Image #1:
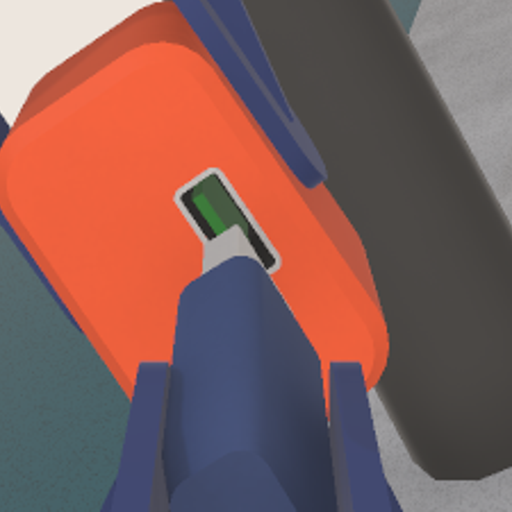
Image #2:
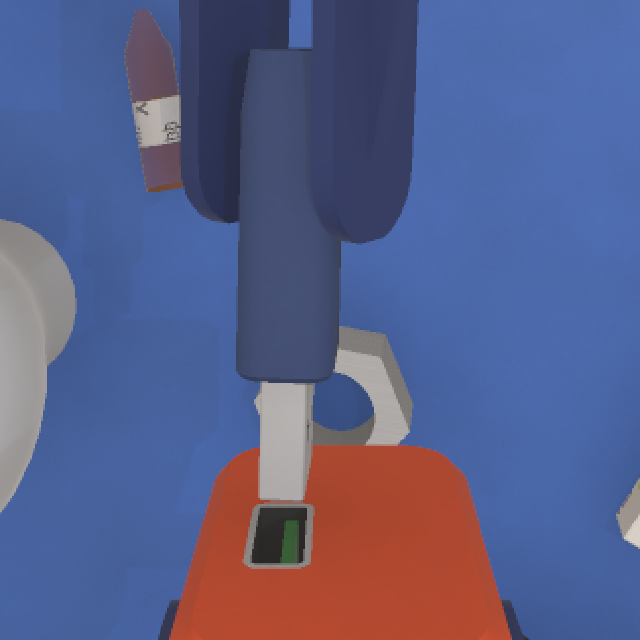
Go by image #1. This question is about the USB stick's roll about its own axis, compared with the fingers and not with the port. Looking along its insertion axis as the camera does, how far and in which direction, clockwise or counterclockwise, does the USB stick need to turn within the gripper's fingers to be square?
It needs to turn 32° clockwise in the fingers.
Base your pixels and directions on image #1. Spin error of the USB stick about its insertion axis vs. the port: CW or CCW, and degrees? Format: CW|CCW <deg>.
CW 2
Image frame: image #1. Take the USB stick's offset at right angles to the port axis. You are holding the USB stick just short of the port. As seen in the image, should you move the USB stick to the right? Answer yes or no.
No
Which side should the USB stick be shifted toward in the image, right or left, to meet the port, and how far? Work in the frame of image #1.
Left, 2.2 mm
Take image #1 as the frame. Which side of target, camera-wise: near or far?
Far.
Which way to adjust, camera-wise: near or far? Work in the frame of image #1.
Near.
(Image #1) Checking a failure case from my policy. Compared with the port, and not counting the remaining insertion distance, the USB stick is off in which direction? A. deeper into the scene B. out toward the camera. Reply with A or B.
A
